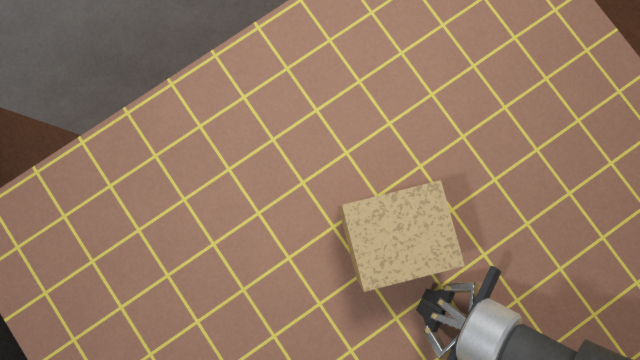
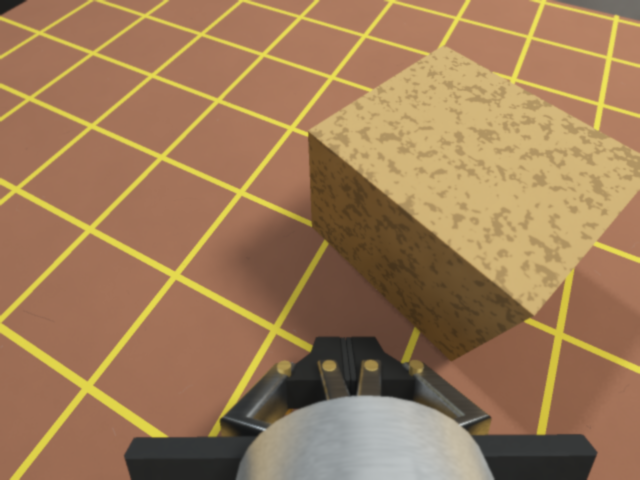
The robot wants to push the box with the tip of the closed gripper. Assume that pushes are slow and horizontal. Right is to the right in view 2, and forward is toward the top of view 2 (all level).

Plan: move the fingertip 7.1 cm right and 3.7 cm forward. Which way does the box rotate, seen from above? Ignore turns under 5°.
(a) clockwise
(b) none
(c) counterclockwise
c

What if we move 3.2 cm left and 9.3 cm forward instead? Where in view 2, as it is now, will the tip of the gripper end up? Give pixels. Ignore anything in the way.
(278, 168)

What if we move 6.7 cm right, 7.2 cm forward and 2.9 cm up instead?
(501, 159)
